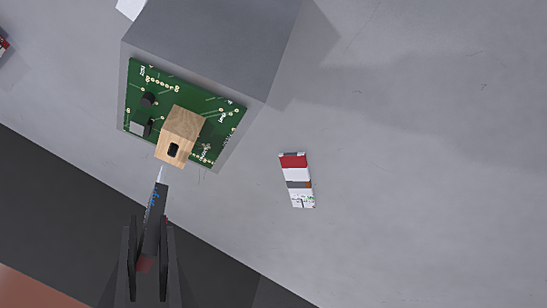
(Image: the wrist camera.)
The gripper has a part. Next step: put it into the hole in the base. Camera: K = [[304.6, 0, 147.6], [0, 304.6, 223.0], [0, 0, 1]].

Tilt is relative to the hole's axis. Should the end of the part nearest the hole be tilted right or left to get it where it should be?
right

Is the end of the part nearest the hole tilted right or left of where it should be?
left

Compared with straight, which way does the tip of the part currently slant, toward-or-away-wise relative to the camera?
Away from the camera

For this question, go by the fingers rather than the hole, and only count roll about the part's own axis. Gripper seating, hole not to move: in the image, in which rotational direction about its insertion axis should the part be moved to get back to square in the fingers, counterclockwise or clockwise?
Counterclockwise

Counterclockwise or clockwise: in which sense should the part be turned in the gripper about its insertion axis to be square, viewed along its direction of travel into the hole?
Counterclockwise

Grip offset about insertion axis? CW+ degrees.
+14°
